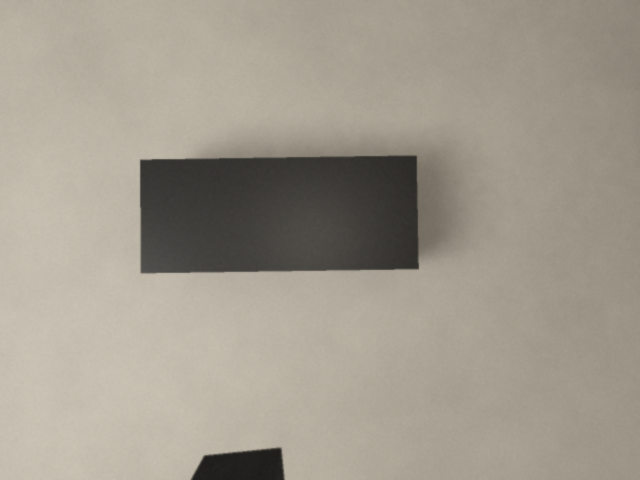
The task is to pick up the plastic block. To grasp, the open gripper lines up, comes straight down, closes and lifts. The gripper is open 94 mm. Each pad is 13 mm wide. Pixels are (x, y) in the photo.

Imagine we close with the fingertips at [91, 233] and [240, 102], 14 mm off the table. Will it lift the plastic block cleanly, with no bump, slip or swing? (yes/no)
no
